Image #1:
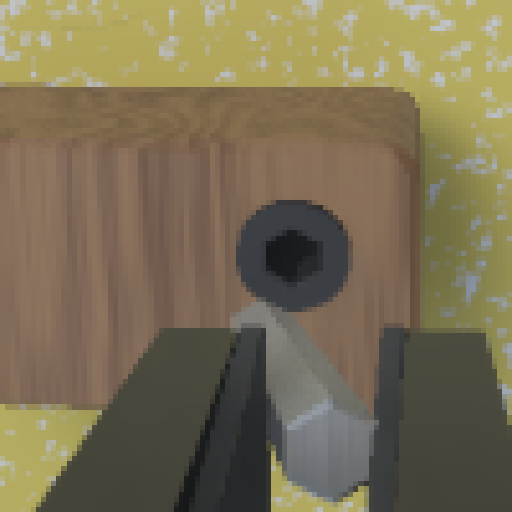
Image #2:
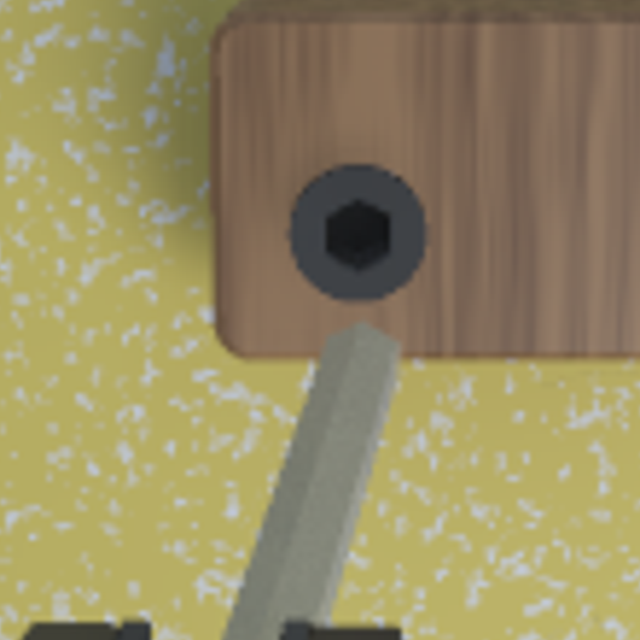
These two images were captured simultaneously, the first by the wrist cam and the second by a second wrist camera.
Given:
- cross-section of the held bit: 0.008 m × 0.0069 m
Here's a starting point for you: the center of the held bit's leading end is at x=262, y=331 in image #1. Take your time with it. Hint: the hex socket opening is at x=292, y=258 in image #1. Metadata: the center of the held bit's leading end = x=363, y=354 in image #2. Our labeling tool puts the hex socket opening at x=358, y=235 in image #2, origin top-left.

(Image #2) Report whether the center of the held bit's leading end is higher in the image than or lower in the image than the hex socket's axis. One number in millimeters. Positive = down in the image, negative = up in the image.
4
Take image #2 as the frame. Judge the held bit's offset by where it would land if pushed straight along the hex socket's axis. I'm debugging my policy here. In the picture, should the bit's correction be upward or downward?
Upward
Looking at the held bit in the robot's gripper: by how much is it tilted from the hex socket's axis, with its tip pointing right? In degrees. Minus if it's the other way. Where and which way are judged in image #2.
10
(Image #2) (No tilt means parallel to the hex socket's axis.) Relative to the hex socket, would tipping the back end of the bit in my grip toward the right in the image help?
Yes
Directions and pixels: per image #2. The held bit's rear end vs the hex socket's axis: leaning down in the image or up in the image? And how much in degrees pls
Down, 17°
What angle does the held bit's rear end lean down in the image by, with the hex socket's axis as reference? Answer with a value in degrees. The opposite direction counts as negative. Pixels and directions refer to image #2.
17
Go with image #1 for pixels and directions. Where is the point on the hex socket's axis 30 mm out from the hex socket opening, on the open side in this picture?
x=272, y=346
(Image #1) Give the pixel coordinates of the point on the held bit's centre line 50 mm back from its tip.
x=299, y=395
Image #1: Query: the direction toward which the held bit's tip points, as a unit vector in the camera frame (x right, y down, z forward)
[-0.17, 0.09, 0.98]
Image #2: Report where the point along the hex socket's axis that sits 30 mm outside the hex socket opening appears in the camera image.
x=359, y=295
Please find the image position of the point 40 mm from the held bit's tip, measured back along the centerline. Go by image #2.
x=282, y=611
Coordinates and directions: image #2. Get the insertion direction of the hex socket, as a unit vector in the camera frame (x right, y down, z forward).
[0.00, -0.19, 0.98]
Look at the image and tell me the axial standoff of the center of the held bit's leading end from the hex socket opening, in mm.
36 mm
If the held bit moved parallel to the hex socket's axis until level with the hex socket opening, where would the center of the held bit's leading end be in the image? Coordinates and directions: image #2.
x=361, y=273
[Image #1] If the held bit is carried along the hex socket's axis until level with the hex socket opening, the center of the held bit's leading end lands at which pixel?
x=288, y=227
